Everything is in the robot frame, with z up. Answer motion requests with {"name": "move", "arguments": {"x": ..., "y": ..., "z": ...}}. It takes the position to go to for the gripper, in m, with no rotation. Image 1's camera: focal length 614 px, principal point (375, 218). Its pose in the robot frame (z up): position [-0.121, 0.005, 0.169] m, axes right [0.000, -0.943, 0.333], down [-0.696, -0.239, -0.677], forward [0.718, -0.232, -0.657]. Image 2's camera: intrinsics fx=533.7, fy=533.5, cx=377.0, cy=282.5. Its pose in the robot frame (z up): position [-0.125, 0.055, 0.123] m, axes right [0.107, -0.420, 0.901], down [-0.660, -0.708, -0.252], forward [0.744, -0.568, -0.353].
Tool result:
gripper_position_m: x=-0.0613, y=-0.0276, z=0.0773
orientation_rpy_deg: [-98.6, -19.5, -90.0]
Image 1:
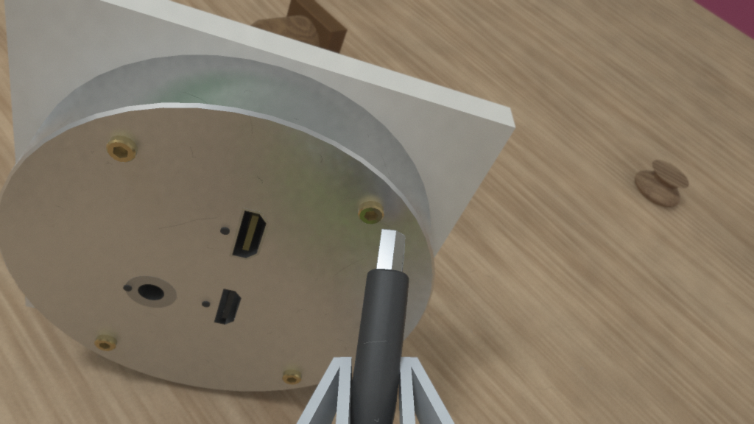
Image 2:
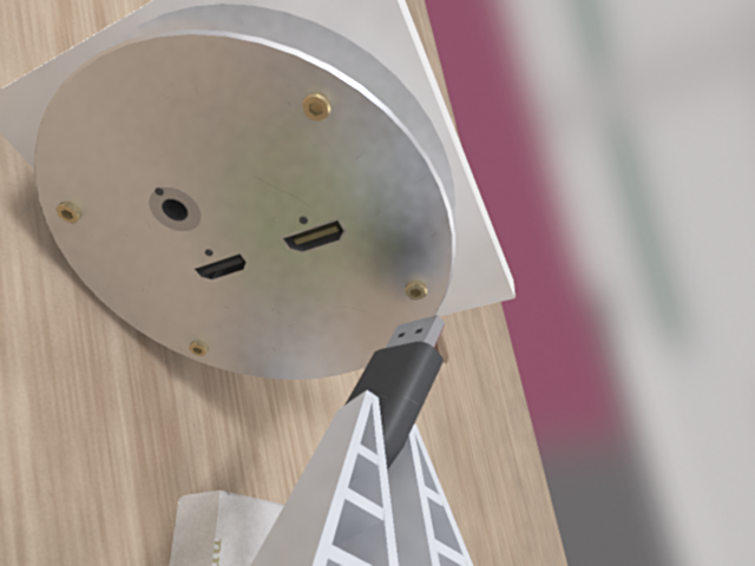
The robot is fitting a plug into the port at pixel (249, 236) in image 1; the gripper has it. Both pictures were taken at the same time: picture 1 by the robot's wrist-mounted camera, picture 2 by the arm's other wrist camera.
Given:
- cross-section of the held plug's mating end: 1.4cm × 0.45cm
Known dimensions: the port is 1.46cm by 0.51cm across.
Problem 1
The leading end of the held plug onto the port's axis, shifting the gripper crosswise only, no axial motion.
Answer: {"name": "move", "arguments": {"x": -0.0613, "y": -0.0006, "z": 0.0609}}

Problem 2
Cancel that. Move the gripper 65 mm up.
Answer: {"name": "move", "arguments": {"x": -0.0613, "y": -0.0276, "z": 0.1423}}
